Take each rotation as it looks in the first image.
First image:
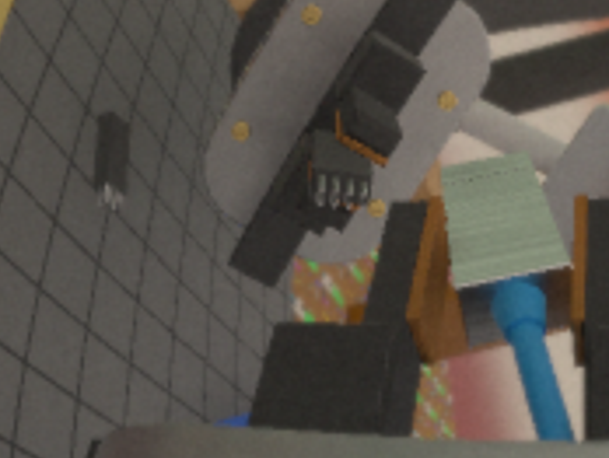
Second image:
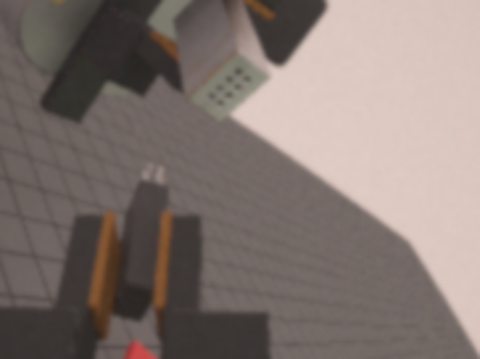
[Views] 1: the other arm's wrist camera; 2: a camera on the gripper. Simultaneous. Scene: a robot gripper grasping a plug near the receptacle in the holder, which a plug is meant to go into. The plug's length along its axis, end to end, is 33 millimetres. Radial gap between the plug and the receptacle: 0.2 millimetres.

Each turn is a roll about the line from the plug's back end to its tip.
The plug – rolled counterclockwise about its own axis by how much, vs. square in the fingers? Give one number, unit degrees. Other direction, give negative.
23

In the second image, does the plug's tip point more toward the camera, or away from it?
Away
